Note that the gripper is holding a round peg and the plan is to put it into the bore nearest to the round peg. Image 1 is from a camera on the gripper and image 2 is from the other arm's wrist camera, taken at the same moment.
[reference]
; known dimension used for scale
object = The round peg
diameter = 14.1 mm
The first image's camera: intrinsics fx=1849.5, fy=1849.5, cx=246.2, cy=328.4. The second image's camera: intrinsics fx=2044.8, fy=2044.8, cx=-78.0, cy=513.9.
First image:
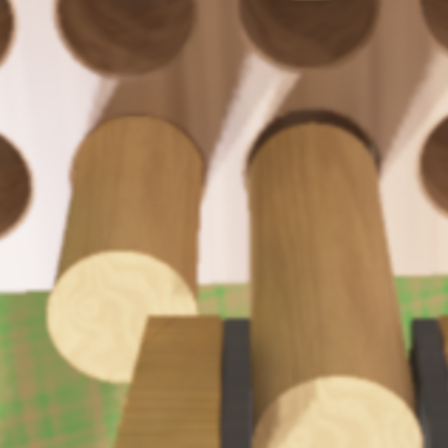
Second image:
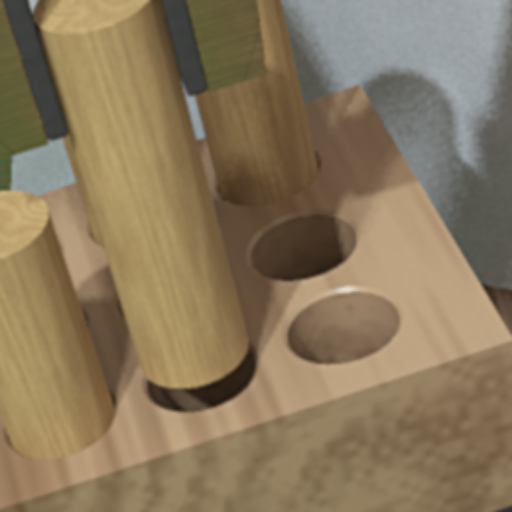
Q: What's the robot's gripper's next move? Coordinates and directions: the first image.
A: It's lined up and straight, so slide it straight in.
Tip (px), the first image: (312, 184)
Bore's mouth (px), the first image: (311, 171)
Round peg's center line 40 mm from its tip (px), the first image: (329, 376)
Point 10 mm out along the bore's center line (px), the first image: (314, 211)
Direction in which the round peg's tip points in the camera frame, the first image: [-0.01, -0.49, 0.87]
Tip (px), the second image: (193, 351)
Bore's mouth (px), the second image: (200, 372)
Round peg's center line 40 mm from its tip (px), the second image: (119, 88)
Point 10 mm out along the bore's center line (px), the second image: (182, 312)
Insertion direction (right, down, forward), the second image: [0.30, 0.70, 0.64]
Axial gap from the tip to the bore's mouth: 4 mm
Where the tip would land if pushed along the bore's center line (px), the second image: (199, 371)
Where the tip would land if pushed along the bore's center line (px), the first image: (311, 170)
